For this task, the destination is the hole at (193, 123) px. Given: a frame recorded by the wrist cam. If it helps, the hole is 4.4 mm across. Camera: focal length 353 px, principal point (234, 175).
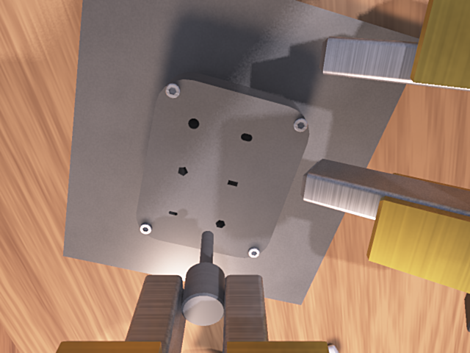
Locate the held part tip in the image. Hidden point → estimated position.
(207, 234)

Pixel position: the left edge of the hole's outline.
(188, 122)

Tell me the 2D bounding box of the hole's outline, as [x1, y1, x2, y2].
[188, 118, 199, 129]

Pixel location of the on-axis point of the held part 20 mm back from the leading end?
(205, 275)

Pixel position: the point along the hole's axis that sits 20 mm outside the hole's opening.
(187, 141)

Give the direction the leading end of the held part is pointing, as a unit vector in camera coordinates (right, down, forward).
[-0.03, -0.43, 0.90]

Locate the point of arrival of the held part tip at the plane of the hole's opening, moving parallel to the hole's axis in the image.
(213, 188)

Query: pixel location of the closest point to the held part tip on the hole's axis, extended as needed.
(182, 156)

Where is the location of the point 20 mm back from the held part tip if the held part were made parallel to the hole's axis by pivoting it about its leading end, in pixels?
(203, 275)

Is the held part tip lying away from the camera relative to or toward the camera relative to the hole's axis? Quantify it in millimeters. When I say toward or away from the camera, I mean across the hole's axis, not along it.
Away, 27 mm

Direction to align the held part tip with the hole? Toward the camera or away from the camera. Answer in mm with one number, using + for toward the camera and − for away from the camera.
27

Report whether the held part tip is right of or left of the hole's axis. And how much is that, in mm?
Right, 13 mm

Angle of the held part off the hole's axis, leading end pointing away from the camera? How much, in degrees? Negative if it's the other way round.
1
